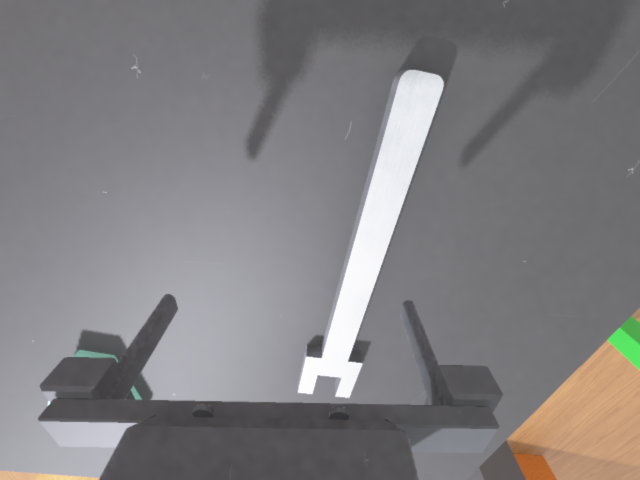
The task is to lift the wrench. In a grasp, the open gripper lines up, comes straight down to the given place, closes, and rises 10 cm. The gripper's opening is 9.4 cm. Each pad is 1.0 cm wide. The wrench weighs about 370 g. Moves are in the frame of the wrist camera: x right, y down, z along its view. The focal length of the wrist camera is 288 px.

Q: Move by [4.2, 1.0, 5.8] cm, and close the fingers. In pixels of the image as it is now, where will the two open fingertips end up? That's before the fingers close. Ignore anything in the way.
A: [290, 298] and [441, 302]

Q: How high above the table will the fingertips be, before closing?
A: 0.4 cm

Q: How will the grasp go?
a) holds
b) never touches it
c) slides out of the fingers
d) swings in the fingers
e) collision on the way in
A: a

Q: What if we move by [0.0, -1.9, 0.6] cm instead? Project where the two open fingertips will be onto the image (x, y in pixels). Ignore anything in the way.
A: [184, 256] and [396, 262]

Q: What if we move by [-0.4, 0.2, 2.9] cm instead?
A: [196, 294] and [376, 299]
